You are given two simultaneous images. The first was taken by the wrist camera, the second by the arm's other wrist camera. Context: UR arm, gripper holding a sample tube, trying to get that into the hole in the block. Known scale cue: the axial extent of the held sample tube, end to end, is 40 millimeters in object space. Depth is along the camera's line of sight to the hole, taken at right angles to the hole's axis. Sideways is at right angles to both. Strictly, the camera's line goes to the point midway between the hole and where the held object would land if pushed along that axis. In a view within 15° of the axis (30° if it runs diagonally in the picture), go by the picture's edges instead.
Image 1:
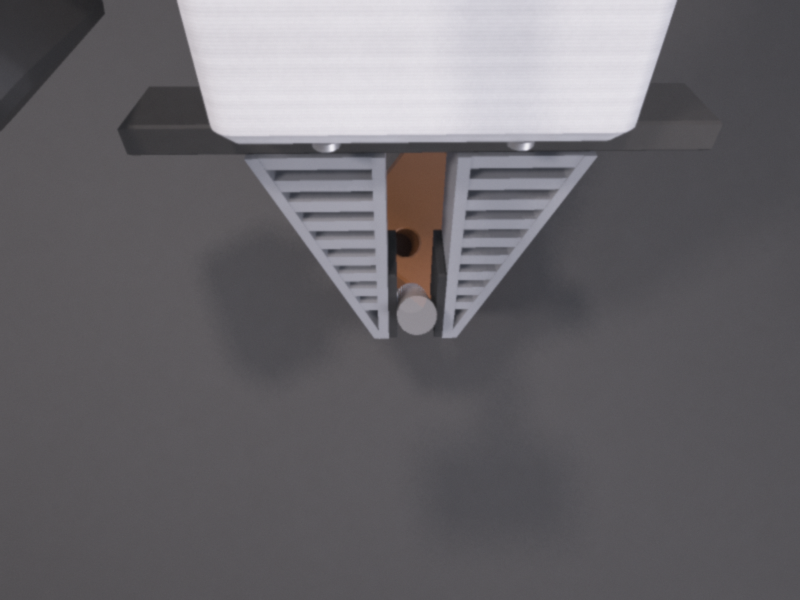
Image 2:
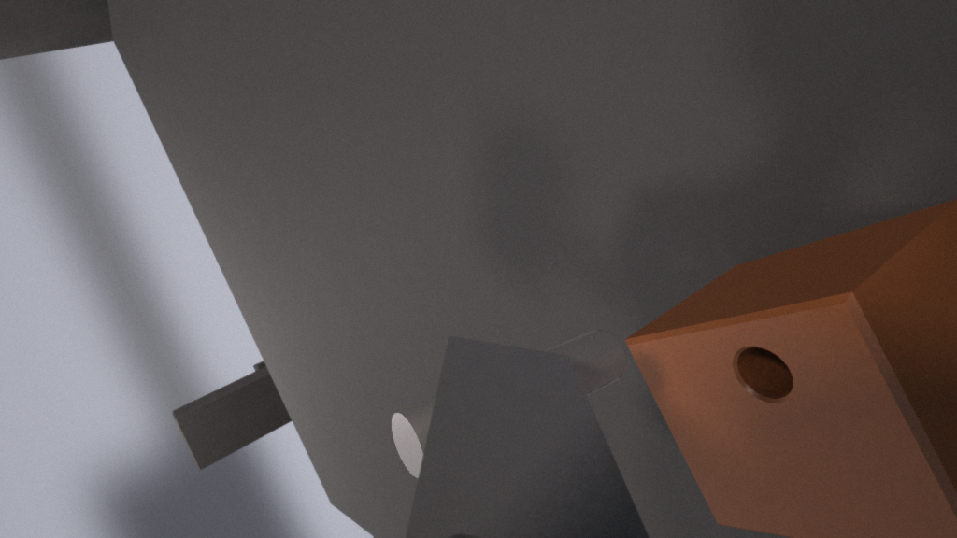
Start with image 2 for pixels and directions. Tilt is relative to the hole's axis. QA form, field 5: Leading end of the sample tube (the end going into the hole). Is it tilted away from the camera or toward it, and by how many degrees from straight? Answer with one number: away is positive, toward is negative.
5°

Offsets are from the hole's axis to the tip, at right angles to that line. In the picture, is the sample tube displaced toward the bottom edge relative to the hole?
No

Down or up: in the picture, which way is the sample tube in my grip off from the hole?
up

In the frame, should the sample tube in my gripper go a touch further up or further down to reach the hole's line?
down

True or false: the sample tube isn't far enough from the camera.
False

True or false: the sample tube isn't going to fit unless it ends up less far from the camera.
True

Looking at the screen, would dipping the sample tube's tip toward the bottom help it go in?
No

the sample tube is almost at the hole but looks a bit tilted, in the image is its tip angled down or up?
its tip is angled down.
